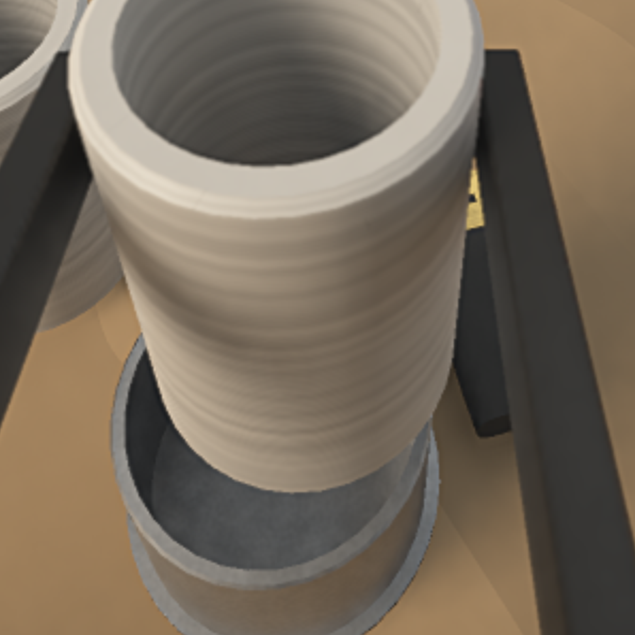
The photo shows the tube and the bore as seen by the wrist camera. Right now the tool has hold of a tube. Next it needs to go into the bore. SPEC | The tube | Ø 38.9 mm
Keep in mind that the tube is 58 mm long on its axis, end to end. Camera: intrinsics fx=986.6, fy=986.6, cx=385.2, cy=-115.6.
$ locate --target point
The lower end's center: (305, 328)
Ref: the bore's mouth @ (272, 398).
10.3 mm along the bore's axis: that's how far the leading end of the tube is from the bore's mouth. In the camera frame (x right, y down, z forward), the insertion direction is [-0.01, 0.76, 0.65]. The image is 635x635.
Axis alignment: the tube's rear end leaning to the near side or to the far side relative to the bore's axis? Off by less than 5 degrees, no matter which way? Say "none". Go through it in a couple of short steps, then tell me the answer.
If it were straight, the tube would be seen about 26° from end-on
It's seen about 27° from end-on
Its rear end leans 27 - 26 = 1° to the far side, so its lower end points to the near side
Answer: none
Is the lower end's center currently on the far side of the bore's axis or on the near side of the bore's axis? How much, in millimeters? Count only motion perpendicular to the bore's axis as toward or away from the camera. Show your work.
Lower end at (305, 328), bore at (272, 398)
Gap along the axis ≈ 10.3 mm
Pushed straight in, it lands at (309, 363)
Its miss has a component of 27.2 px to the far side
Scale that way ≈ 7.47 px/mm
Offset = 27.2 / 7.47 = 3.6 mm
Answer: far side, 3.6 mm
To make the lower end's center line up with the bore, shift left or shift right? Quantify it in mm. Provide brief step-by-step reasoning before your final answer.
Lower end at (305, 328), bore at (272, 398)
Gap along the axis ≈ 10.3 mm
Pushed straight in, it lands at (309, 363)
Its miss has a component of 40.7 px right
Scale that way ≈ 7.44 px/mm
Offset = 40.7 / 7.44 = 5.5 mm
Answer: left, 5.5 mm
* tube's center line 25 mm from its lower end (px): (296, 222)
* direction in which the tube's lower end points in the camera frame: [-0.01, 0.77, 0.63]
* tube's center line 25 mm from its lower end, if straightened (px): (295, 226)
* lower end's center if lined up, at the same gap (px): (267, 364)
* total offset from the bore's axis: 6.6 mm
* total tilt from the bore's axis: 1 degree
